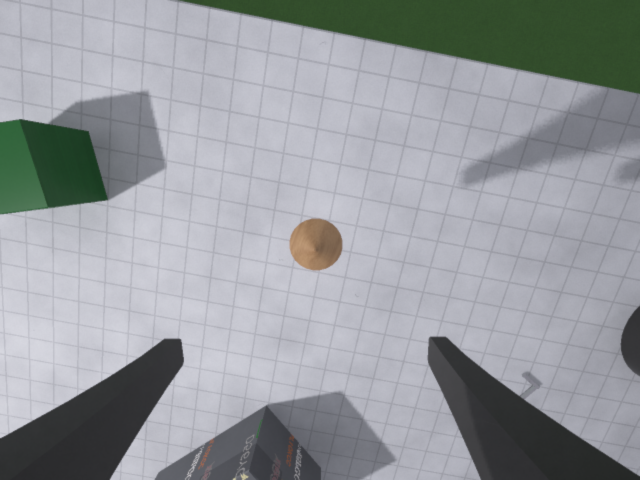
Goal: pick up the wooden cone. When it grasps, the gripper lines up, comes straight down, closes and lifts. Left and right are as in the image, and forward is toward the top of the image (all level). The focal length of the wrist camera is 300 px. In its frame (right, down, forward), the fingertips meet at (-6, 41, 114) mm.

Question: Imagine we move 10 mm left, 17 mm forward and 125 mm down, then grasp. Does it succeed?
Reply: No.

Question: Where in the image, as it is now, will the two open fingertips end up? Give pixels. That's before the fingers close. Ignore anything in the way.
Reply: (243, 238) and (363, 236)
